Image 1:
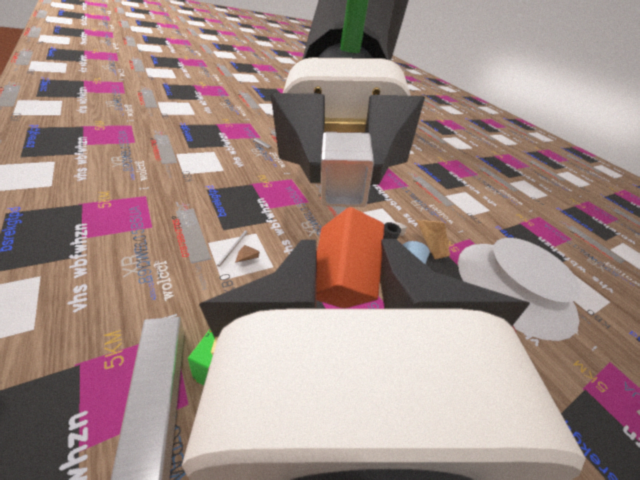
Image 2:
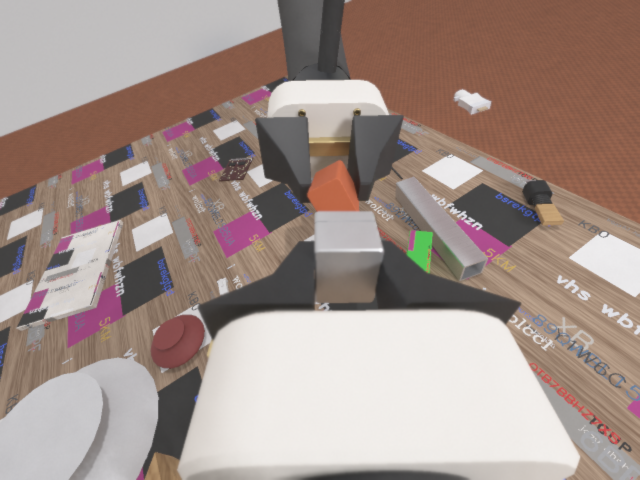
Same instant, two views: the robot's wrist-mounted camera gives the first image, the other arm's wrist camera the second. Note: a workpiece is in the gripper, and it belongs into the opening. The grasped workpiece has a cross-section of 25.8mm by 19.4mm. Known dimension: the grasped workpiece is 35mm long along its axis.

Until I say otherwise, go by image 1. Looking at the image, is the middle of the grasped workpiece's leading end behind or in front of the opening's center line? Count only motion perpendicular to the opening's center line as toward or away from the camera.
behind
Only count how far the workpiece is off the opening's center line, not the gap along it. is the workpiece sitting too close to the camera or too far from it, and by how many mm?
too far from the camera, 1 mm
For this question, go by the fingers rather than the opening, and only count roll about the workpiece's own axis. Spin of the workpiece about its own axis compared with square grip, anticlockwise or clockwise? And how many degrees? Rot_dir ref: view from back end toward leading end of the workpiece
clockwise, 29°
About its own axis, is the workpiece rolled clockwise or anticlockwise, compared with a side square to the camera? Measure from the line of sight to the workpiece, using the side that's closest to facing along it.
clockwise
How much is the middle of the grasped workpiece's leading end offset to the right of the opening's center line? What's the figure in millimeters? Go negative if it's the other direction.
2
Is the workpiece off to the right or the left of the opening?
It's off to the right.
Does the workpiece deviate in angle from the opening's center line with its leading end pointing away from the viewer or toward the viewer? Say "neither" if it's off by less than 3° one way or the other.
toward
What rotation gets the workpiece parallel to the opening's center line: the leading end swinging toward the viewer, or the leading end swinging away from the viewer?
away
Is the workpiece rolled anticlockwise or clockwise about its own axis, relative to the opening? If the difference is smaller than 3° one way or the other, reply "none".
clockwise
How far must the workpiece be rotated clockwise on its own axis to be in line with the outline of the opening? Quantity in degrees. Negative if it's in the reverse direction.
-30
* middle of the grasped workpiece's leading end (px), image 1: (351, 226)
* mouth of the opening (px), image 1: (345, 185)
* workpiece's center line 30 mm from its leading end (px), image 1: (342, 287)
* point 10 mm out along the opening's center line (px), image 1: (345, 198)
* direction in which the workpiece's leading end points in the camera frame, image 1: [0.16, -0.87, 0.46]
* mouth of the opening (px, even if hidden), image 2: (342, 239)
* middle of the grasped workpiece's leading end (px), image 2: (333, 206)
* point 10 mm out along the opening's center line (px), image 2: (340, 225)
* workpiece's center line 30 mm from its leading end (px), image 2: (336, 186)
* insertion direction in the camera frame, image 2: [0.02, 0.66, -0.75]
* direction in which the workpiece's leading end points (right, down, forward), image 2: [-0.10, 0.50, -0.86]
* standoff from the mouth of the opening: 28 mm
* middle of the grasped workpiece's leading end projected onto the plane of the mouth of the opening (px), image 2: (336, 240)
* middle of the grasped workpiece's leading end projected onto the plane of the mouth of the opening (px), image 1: (349, 186)
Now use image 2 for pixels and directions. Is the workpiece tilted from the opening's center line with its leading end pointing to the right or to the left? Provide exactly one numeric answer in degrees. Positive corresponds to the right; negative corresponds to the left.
-6
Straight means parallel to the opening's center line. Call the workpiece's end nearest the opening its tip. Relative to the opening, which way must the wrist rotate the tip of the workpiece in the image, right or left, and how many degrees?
Right, 6 degrees
